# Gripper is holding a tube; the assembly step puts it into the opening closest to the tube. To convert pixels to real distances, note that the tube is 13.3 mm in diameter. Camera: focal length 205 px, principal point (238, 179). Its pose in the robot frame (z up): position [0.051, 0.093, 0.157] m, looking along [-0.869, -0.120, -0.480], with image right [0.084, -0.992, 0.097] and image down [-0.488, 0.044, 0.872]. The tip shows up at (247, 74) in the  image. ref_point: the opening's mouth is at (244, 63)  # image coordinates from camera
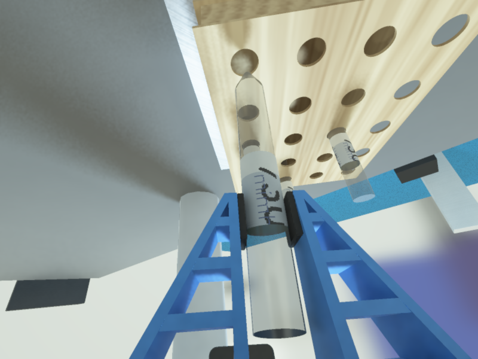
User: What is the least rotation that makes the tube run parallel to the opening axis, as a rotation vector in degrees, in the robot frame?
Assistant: [2, 0, 0]
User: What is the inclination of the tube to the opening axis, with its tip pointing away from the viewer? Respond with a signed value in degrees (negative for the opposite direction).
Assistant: +0.5
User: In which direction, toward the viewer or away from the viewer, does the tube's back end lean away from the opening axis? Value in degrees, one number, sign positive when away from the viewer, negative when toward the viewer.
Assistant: -0.5
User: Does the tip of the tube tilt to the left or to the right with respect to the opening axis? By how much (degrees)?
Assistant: 2.2° right
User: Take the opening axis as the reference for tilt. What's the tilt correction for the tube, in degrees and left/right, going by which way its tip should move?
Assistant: 2.2° left
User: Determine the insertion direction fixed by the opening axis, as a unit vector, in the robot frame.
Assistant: [0.00, 0.00, -1.00]
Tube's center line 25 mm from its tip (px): (251, 111)
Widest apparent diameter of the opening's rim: 29 px
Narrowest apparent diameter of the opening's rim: 27 px
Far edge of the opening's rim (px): (247, 76)
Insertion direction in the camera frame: [-0.10, -0.87, 0.48]
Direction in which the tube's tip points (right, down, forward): [-0.06, -0.87, 0.48]
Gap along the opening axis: 10 mm
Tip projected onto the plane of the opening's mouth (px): (244, 62)
